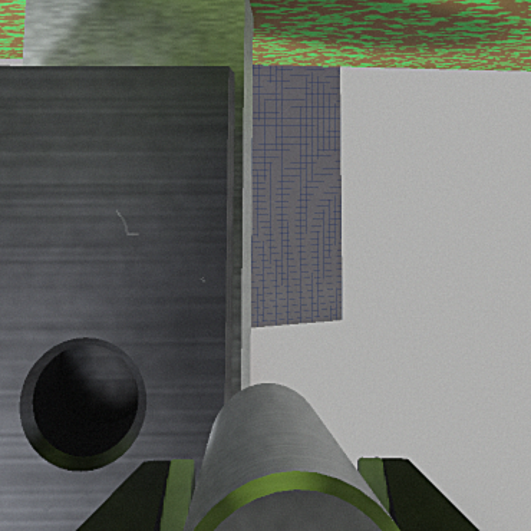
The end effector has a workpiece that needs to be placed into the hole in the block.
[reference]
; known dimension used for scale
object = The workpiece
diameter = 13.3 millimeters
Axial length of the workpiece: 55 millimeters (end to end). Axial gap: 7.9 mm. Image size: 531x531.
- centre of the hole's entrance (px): [83, 403]
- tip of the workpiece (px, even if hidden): [266, 445]
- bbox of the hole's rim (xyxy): [29, 348, 136, 460]
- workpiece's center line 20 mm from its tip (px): [272, 481]
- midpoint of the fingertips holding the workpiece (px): [276, 479]
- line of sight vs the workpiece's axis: 8 deg
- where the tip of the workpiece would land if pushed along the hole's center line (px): [267, 419]

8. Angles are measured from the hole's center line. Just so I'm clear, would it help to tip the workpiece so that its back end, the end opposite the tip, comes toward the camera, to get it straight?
No

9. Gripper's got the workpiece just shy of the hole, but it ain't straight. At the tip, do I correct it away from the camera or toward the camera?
Toward
